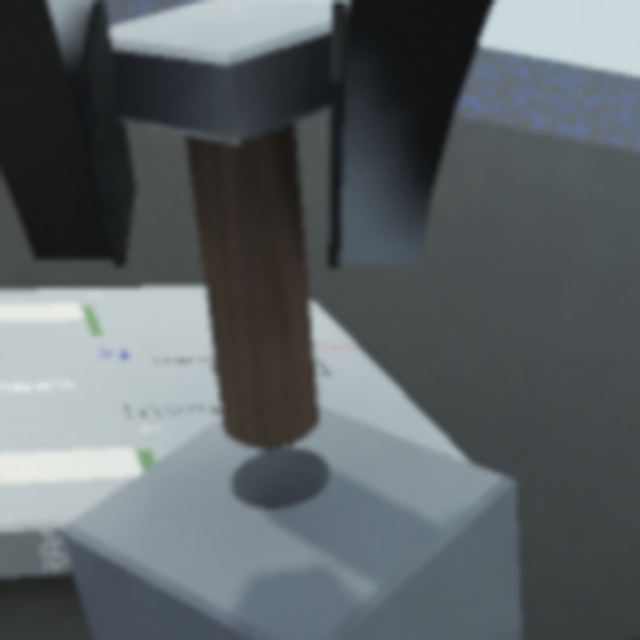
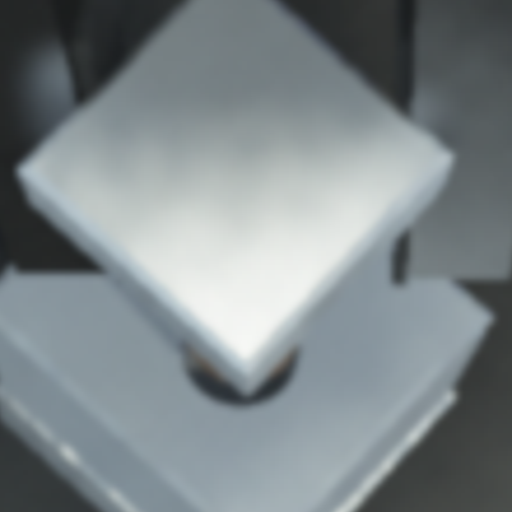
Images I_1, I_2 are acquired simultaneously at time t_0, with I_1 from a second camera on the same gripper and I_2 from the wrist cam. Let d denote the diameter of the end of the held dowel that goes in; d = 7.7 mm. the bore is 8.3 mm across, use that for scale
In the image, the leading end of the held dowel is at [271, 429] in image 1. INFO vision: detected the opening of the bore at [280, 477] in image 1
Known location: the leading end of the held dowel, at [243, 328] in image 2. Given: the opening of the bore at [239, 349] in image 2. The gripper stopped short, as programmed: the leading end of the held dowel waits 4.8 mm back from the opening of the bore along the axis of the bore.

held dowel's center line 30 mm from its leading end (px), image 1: [231, 43]
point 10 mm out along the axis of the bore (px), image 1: [262, 374]
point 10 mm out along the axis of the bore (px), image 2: [246, 299]
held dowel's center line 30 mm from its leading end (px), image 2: [237, 169]
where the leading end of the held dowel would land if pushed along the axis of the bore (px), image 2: [240, 351]
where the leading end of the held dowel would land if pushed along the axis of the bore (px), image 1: [280, 476]
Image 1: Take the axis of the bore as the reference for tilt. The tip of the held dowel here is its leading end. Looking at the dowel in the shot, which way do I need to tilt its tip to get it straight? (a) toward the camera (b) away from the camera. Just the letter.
b
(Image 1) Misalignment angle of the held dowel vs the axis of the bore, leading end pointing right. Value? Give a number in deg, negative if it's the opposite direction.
-4
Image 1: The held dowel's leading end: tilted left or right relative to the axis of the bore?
left
